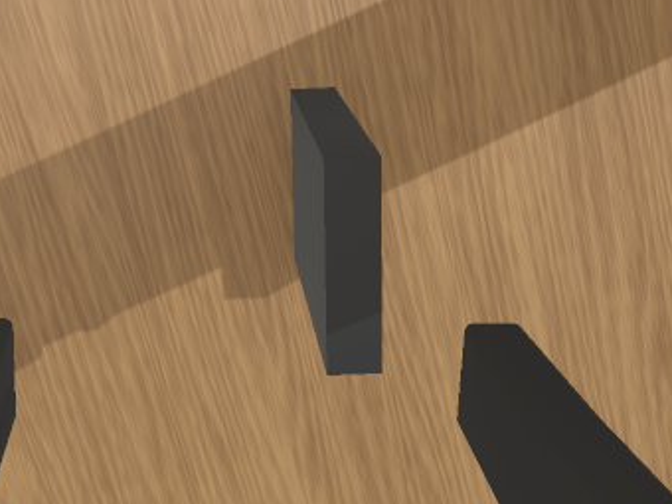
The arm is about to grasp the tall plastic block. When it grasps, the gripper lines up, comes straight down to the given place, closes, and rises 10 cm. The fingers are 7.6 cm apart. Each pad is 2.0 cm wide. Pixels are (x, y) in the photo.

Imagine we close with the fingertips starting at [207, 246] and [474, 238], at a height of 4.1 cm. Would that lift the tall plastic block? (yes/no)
yes
